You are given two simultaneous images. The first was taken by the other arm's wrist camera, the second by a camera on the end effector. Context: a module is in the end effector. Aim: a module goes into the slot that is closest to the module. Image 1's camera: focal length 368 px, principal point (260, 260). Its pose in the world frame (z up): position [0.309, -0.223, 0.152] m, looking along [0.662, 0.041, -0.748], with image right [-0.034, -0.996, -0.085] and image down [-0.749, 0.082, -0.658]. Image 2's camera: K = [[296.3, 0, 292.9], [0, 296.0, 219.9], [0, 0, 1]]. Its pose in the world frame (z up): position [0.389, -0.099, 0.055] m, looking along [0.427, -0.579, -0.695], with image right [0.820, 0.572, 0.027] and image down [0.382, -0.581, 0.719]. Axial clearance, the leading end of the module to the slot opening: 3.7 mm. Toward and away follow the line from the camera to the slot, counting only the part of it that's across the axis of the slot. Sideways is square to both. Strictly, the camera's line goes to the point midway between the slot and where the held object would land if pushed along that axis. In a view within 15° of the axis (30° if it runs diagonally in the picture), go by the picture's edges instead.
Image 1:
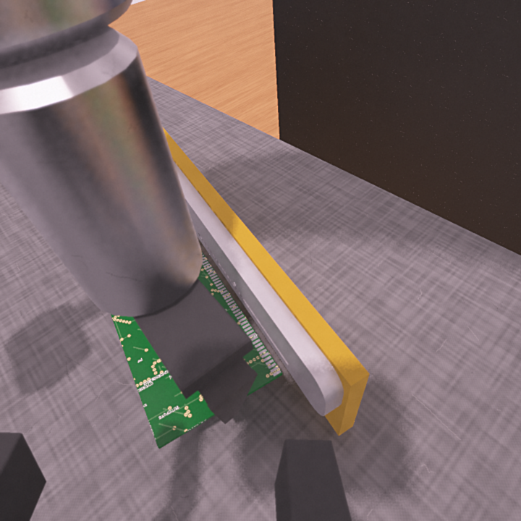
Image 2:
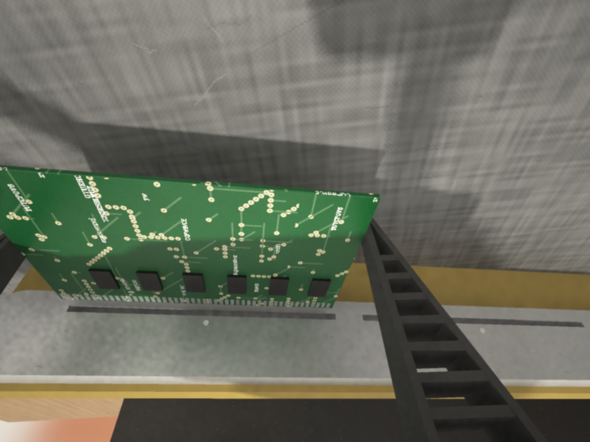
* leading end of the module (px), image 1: (232, 297)
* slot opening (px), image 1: (236, 289)
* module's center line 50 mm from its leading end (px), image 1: (139, 344)
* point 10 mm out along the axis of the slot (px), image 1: (219, 297)
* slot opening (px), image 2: (207, 312)
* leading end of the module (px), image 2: (203, 302)
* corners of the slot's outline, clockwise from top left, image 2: (74, 305), (331, 313), (331, 319), (71, 311)
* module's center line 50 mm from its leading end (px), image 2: (184, 203)
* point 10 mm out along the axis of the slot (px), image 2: (205, 299)
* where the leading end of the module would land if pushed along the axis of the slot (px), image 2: (204, 307)
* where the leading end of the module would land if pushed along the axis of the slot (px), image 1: (238, 294)
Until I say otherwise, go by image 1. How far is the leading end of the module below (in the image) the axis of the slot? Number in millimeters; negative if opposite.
2.7
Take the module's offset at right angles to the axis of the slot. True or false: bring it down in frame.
False
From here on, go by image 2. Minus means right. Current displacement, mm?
0.8 mm
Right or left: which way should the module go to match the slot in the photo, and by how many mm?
Right, 0.8 mm
